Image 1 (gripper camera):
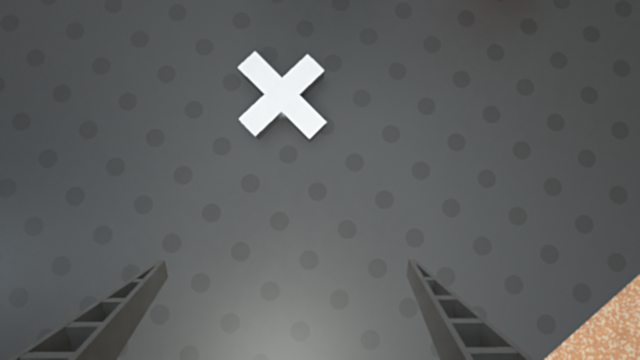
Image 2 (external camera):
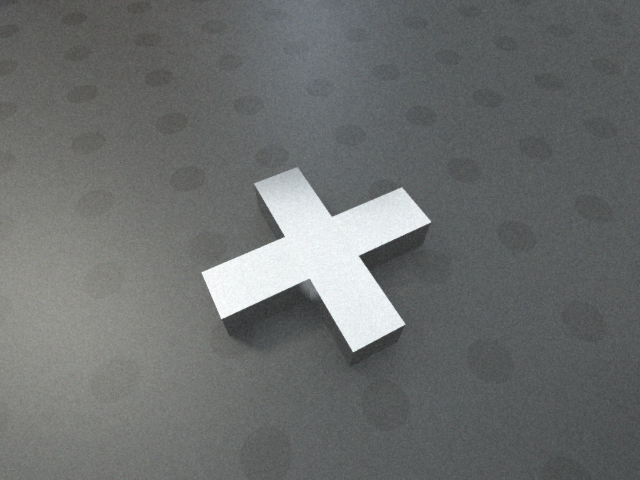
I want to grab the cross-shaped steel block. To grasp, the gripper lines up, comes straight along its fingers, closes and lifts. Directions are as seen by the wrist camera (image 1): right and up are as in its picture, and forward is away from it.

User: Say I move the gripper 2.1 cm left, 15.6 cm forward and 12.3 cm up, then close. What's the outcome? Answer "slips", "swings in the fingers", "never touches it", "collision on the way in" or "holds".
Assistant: holds
